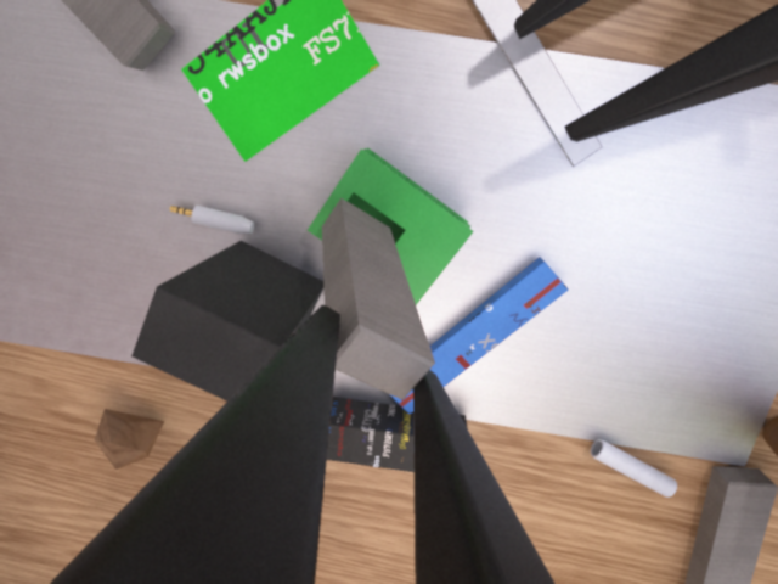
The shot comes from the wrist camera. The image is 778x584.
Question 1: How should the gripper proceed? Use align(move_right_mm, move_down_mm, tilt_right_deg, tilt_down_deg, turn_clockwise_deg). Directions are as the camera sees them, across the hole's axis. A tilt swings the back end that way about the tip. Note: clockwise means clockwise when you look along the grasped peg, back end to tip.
align(4.7, 2.3, -11, -13, 0)
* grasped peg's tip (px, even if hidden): (355, 226)
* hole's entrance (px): (367, 228)
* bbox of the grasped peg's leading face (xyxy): [325, 200, 385, 250]
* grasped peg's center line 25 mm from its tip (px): (360, 249)
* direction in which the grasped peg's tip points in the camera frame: [-0.13, -0.50, 0.86]

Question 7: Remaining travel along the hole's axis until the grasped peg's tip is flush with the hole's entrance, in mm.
Unclear when looking along the axis: about 4 to 29 mm. A side view would settle it.
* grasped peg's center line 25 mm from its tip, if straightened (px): (348, 236)
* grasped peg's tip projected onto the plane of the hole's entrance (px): (358, 223)
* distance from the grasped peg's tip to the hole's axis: 5 mm
